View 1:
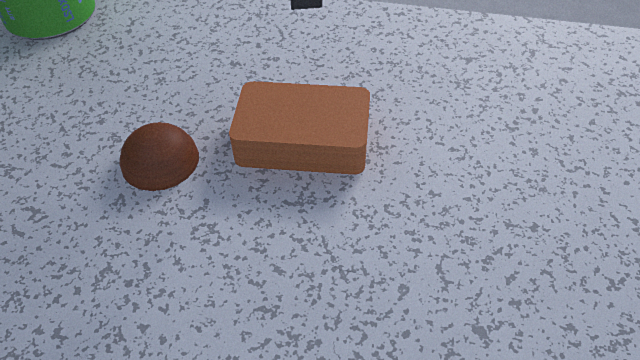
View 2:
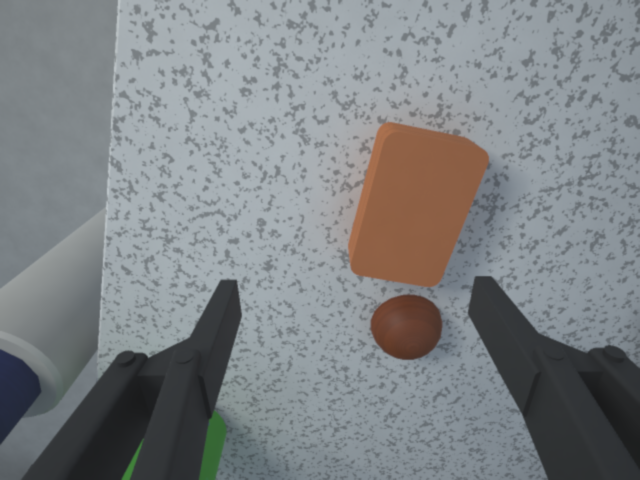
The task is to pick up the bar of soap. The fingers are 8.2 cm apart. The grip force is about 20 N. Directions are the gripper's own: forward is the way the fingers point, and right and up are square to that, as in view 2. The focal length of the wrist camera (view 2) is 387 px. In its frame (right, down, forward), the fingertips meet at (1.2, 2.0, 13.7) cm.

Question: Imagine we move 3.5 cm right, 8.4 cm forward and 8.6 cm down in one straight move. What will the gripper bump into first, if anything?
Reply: Nothing

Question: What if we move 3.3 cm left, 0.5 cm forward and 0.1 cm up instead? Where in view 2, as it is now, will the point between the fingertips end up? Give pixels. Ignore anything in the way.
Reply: (262, 287)

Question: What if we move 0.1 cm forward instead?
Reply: (354, 295)

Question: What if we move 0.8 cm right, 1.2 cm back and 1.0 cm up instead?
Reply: (383, 293)

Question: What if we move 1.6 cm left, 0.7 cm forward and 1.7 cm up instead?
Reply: (307, 246)

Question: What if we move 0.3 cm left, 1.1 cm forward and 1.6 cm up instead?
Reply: (345, 242)

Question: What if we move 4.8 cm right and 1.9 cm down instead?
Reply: (482, 336)

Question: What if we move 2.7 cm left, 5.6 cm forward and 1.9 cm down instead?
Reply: (292, 262)

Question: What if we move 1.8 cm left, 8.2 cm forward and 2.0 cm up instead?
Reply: (309, 173)
